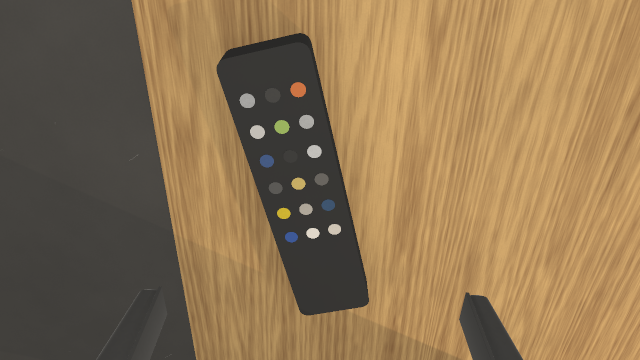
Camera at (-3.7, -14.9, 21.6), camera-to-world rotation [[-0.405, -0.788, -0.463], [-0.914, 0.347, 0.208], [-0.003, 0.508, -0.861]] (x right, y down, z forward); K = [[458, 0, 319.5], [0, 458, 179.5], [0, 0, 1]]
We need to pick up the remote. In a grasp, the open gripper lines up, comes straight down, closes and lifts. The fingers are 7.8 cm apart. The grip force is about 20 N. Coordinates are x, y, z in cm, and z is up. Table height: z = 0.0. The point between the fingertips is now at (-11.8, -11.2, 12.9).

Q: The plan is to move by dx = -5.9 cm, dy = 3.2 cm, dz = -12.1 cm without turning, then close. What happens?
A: It's held firmly, and lifts cleanly.

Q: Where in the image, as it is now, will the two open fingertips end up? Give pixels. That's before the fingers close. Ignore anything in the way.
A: (239, 227) and (377, 230)

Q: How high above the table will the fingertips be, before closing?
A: 0.7 cm

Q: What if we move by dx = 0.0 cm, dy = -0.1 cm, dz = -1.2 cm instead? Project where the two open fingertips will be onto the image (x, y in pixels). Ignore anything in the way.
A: (178, 269) and (453, 275)

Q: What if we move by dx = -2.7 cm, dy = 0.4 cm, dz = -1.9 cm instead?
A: (219, 316) and (458, 320)

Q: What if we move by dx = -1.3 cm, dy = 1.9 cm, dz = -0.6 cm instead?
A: (141, 331) and (406, 336)
